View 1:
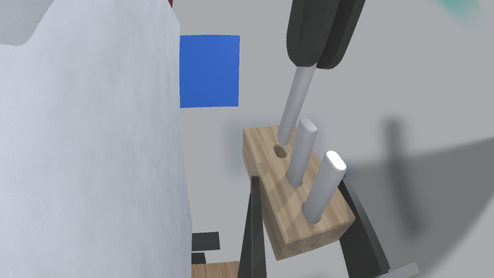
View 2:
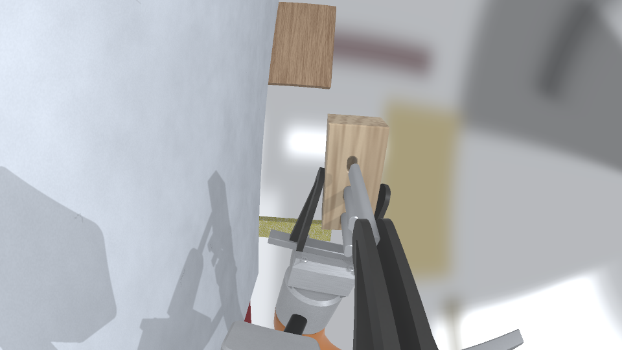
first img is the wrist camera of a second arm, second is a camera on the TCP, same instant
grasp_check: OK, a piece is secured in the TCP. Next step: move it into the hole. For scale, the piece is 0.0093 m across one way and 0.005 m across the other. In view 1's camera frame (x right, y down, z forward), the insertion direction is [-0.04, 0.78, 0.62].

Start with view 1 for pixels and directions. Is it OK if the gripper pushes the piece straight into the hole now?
Not yet. Tilt the piece's rear end 7 deg left and 6 deg to the far side, pivoting on its leading end. Roll it 8 deg counterclockwise, as seen from its rear end. Then push it straight in.
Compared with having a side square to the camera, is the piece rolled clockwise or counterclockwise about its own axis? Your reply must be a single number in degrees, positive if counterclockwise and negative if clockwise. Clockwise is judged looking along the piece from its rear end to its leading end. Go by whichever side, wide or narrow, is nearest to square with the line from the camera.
26
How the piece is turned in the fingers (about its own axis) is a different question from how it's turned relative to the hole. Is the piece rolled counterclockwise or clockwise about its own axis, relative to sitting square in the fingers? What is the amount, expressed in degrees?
clockwise, 8 deg
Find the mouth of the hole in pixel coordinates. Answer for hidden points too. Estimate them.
(279, 150)
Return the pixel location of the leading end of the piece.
(282, 139)
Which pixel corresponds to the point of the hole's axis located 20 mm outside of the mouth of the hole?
(285, 118)
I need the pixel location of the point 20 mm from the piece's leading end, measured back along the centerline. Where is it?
(293, 107)
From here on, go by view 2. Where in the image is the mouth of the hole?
(351, 164)
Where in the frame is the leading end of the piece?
(353, 170)
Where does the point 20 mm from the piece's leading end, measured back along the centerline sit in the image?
(360, 194)
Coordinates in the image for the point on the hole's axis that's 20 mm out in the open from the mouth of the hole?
(356, 181)
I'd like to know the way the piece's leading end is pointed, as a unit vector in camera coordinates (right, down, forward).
[-0.03, -0.59, 0.81]
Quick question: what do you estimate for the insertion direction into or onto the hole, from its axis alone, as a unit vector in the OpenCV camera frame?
[0.03, -0.46, 0.89]
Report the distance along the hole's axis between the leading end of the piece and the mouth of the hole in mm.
7.4 mm
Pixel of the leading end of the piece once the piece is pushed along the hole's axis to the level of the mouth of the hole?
(352, 164)
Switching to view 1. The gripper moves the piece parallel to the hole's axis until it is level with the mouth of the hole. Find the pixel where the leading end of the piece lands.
(280, 150)
